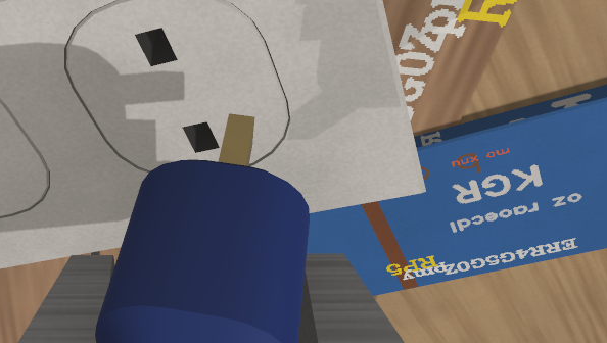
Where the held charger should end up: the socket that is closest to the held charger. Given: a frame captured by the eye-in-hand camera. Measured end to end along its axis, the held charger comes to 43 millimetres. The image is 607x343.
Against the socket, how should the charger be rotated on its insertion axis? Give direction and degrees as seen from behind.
Anticlockwise 20°
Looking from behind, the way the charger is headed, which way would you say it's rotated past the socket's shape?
Clockwise.
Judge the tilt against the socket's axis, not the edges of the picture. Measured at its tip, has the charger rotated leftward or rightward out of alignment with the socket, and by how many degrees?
Rightward, 8°
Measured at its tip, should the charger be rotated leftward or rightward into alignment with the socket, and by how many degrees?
Leftward, 8°
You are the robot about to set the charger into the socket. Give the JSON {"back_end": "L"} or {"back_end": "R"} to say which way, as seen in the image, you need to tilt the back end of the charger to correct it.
{"back_end": "R"}
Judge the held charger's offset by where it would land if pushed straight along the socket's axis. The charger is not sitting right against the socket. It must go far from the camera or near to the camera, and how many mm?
Near to the camera, by 6.5 mm.
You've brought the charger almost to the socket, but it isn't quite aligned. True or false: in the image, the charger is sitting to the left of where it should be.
False
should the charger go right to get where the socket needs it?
no
